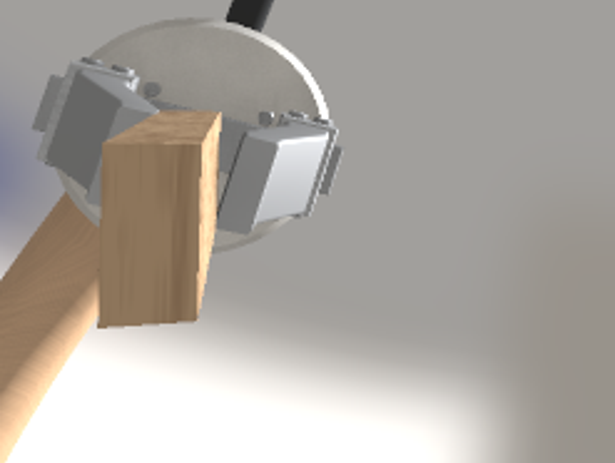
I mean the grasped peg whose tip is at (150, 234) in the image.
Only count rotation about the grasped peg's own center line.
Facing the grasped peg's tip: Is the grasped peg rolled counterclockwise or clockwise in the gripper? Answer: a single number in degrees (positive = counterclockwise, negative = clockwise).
+15
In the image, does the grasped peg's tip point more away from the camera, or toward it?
Toward
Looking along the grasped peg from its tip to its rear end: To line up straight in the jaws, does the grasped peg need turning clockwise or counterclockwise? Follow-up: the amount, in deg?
Clockwise, 15 deg
